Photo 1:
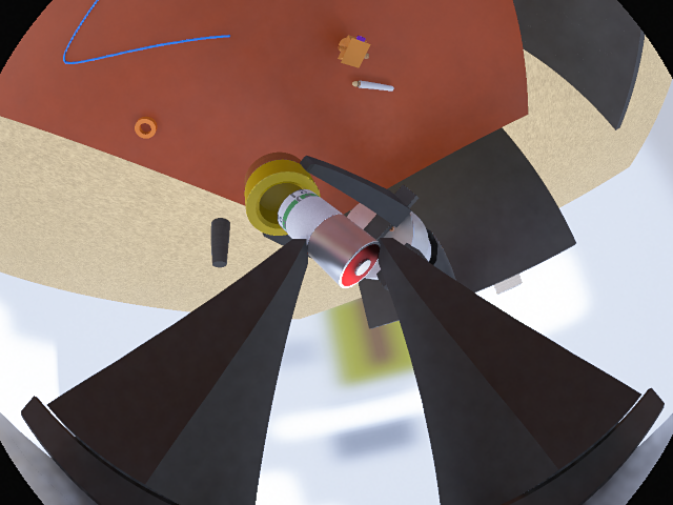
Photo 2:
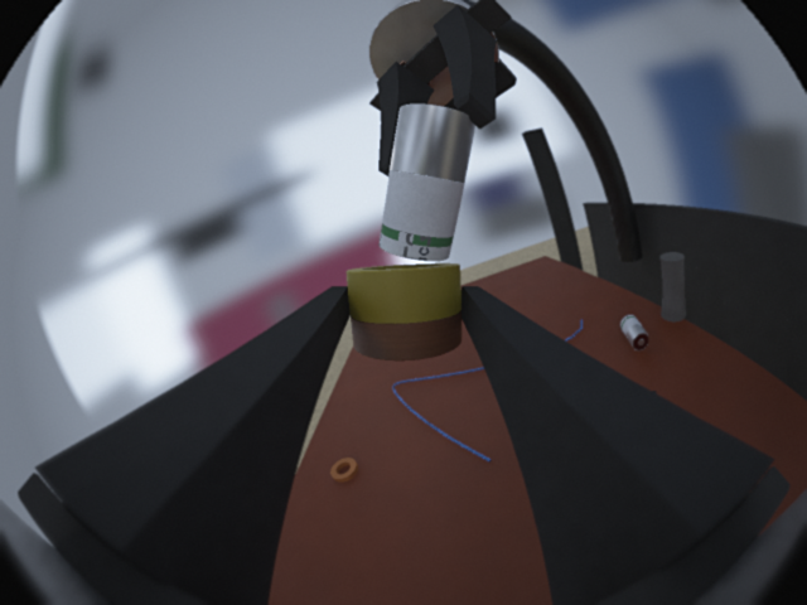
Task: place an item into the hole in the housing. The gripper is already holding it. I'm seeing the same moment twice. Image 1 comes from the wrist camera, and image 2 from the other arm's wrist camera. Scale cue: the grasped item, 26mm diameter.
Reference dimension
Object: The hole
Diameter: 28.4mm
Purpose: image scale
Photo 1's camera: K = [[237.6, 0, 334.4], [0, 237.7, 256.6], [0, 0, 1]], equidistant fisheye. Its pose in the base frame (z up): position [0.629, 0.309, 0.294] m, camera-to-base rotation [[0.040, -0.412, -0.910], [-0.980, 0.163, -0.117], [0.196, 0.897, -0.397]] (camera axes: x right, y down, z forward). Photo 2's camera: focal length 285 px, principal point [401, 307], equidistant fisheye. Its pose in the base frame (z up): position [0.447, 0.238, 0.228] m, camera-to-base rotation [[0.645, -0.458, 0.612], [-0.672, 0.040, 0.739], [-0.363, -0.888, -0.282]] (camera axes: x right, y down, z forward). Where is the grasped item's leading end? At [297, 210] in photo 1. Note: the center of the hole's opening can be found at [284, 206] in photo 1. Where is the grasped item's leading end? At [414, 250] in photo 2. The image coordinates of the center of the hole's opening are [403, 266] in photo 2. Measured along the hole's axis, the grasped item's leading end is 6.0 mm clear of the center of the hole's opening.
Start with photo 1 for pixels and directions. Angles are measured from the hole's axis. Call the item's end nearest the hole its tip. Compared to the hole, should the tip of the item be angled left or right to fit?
Right.

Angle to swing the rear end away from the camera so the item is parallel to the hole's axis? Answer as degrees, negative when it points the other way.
-5

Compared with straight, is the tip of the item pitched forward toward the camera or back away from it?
The tip is pitched forward toward the camera.

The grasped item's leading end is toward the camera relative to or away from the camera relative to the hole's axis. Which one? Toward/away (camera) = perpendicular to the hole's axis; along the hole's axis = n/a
away

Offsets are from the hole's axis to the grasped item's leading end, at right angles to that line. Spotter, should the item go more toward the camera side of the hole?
Yes
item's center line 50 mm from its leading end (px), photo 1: [361, 266]
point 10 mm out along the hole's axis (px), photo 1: [287, 216]
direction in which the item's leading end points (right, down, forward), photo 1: [-0.64, -0.60, 0.48]
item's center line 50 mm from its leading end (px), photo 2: [438, 114]
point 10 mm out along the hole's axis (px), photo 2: [401, 240]
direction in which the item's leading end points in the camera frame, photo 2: [-0.15, 0.88, 0.46]
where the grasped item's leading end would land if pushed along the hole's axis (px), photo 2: [415, 266]
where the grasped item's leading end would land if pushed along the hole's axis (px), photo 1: [295, 204]

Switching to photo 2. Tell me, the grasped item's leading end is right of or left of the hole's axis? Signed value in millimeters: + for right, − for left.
4

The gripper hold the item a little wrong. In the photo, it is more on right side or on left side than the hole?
Right side
